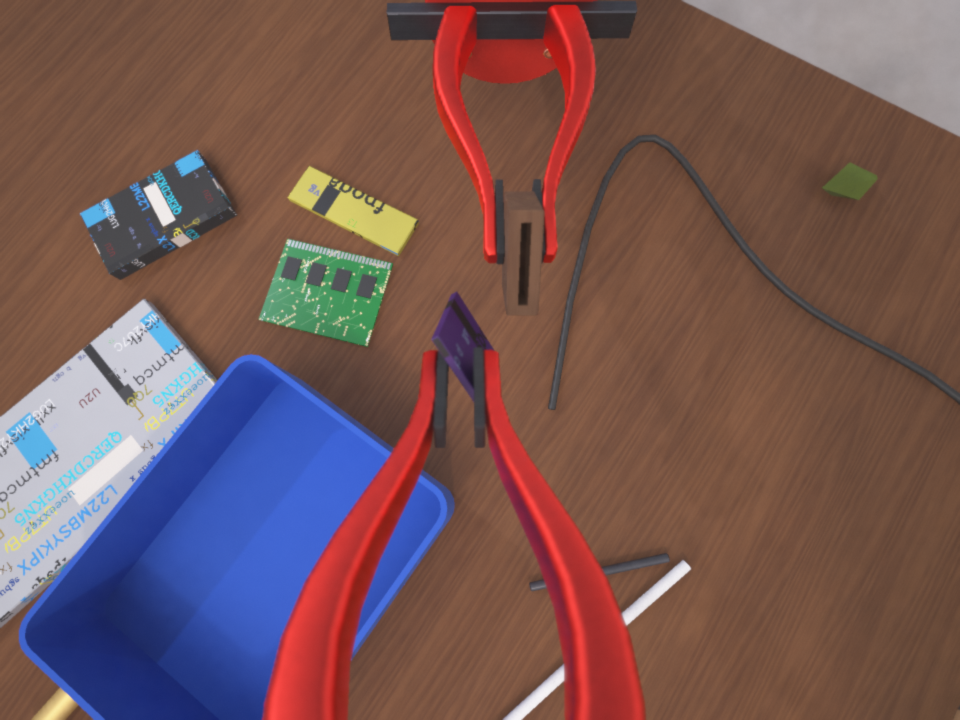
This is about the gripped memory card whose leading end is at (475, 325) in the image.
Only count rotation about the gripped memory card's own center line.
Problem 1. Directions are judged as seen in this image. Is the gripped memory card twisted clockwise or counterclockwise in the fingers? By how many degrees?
Counterclockwise, 31 degrees
